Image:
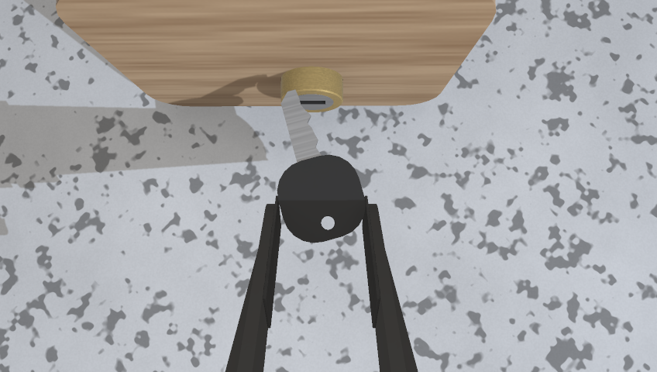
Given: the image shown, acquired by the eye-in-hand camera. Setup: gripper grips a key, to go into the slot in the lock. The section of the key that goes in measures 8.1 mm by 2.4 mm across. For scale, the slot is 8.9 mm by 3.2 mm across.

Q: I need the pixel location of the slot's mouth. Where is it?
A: (311, 102)
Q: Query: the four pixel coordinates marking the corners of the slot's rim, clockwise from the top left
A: (298, 100), (325, 100), (325, 104), (298, 104)
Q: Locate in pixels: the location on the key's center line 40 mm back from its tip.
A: (327, 220)
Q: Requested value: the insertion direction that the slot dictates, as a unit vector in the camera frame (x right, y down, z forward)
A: [0.00, -0.99, 0.15]
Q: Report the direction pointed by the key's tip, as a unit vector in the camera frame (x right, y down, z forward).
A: [-0.27, -0.96, 0.10]
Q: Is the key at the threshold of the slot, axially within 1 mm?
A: yes
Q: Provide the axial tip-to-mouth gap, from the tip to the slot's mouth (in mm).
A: 0.5 mm
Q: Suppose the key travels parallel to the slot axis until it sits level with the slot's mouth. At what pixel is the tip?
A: (291, 90)
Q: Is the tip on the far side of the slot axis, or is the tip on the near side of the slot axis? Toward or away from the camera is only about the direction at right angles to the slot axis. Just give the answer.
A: near side
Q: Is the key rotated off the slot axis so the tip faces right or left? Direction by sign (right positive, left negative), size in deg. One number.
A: -16
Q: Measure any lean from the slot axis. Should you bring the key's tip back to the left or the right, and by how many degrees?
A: The right, 16°
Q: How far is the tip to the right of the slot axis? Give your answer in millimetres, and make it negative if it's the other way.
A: -6.4
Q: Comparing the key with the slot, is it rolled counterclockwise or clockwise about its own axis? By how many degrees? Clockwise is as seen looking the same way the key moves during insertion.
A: clockwise, 1 degree
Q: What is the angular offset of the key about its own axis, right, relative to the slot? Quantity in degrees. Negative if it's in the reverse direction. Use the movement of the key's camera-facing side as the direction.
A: 1
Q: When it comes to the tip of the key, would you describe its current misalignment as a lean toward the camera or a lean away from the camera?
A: Toward
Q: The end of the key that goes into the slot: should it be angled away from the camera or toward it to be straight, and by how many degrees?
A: Away from the camera, 2°
